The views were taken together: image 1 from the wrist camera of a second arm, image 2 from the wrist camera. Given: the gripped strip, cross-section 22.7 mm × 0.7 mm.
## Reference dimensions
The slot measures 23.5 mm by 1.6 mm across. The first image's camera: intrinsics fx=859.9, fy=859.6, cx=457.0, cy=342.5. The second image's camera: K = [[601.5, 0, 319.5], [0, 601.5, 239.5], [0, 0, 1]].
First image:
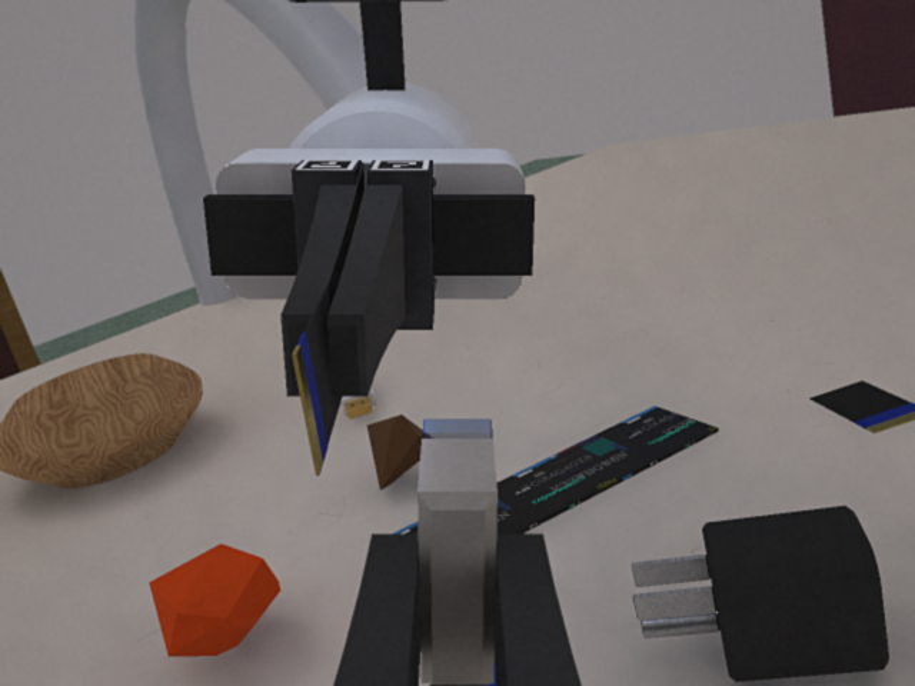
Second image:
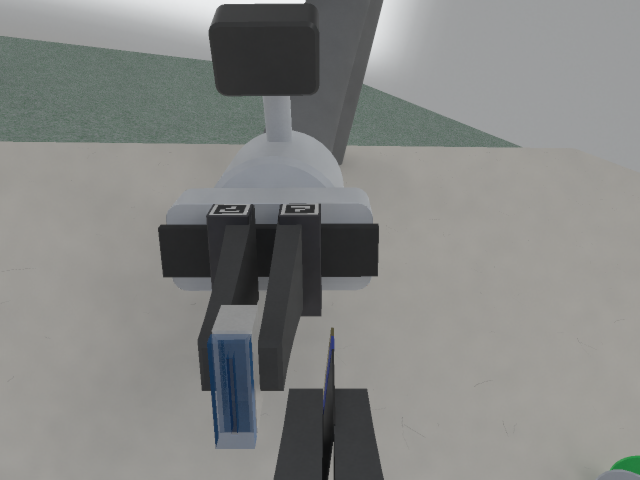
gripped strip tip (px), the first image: [306, 416]
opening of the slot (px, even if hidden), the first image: [457, 507]
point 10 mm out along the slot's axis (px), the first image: [457, 476]
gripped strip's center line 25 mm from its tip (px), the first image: [327, 360]
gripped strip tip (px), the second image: [327, 368]
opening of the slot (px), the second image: [231, 398]
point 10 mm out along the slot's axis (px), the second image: [225, 421]
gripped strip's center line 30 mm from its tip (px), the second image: [327, 450]
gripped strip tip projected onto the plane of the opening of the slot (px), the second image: [327, 353]
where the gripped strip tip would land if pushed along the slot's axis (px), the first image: [299, 436]
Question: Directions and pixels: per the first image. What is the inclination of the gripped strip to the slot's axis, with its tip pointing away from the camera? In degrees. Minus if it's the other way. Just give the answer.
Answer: 0
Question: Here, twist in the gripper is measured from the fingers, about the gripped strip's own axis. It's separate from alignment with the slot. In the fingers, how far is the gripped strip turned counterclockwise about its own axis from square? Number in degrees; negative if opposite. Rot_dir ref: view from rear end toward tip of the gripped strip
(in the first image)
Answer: -6
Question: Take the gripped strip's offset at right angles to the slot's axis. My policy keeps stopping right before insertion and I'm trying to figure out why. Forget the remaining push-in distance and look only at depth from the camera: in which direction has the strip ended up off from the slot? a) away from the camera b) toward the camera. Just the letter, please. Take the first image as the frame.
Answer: b
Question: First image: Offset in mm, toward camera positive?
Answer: 8.5 mm
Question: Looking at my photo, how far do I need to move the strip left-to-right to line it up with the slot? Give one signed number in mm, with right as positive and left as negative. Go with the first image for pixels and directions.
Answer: +27.2 mm
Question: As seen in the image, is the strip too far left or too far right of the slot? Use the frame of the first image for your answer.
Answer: Too far left
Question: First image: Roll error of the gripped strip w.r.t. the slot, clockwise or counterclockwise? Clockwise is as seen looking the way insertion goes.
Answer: clockwise
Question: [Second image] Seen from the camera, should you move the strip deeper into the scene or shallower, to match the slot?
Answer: Deeper
